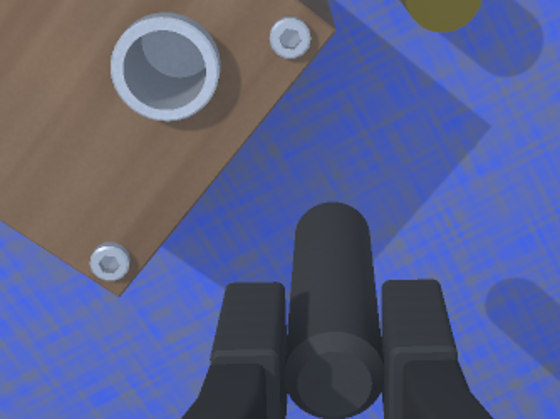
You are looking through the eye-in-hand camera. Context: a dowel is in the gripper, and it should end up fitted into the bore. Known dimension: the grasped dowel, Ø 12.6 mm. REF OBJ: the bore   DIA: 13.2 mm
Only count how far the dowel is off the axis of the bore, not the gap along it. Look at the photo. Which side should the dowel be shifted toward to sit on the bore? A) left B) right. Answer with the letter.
A
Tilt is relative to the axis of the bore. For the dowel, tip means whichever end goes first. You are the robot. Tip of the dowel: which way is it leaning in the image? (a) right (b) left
a
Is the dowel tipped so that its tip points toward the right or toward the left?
Its tip points toward the right.
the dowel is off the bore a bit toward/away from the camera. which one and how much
away, 24.6 mm
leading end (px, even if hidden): (332, 232)
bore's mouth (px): (164, 70)
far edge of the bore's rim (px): (162, 109)
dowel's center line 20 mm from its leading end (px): (333, 287)
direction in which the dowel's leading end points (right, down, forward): [-0.02, -0.31, 0.95]
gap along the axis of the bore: 2.9 mm
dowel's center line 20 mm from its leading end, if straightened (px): (339, 287)
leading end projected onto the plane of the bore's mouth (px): (331, 225)
